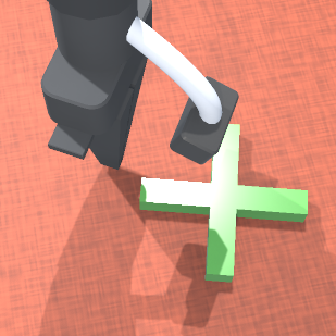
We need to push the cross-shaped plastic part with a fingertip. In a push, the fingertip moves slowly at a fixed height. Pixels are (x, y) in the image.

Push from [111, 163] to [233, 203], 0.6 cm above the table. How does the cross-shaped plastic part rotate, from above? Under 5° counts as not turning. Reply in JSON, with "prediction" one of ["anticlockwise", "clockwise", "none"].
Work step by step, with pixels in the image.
In the image, it goes mostly right.
The center of mass is at [222, 200].
The push's line passes through the center of mass.
Pushing right, through the center of mass, slides it with almost no turn.
Answer: {"prediction": "none"}
